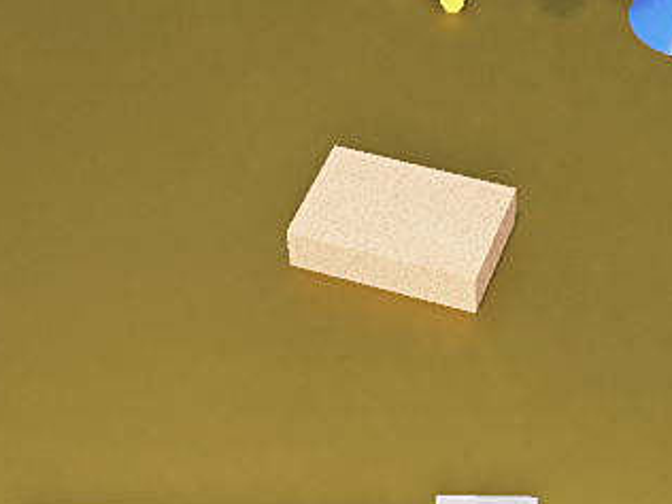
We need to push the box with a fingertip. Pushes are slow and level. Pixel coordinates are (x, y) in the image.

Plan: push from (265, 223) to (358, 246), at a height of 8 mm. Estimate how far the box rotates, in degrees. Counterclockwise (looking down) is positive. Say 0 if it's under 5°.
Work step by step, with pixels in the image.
In the image, it goes mostly right.
The center of mass is at (403, 226). Projected to the push's height, it's at (403, 232).
The push's line passes below the center of mass.
Pushing right, below the center of mass, turns it counterclockwise.
Answer: 10
